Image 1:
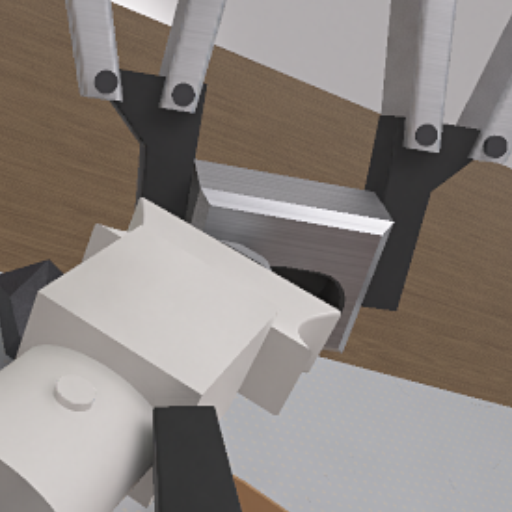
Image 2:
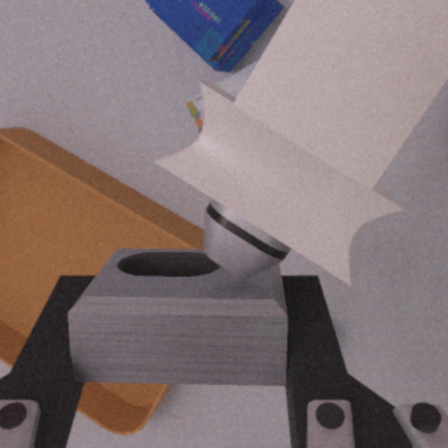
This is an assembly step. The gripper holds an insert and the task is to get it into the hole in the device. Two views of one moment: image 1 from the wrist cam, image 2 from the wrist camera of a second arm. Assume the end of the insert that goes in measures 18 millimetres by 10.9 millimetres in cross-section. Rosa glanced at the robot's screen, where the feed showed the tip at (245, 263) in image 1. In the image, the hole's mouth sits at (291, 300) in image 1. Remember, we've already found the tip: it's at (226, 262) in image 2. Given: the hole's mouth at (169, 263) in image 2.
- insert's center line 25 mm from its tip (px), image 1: (192, 312)
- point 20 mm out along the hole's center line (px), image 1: (311, 358)
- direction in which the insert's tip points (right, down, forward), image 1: [0.46, -0.35, 0.82]
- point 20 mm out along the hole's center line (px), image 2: (167, 171)
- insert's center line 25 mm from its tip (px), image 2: (294, 155)
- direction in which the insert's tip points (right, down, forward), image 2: [-0.51, 0.83, 0.22]
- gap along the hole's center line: 3.4 mm
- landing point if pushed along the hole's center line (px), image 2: (226, 279)
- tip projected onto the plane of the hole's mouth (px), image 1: (243, 255)

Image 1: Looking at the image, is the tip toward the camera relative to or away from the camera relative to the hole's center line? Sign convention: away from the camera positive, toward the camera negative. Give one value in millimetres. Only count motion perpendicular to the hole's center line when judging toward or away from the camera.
-13.6

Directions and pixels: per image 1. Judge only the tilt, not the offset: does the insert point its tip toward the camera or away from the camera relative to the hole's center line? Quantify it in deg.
17 deg away

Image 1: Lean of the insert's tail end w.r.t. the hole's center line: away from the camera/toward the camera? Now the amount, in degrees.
17 deg toward

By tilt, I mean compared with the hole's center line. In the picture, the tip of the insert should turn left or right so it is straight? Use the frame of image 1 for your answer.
left

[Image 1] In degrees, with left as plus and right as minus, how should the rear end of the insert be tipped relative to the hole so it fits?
-26°

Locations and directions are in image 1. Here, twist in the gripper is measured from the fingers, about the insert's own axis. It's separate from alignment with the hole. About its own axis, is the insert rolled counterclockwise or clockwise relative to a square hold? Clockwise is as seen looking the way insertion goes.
clockwise

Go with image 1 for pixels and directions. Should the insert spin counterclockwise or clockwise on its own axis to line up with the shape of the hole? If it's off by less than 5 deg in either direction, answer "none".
counterclockwise
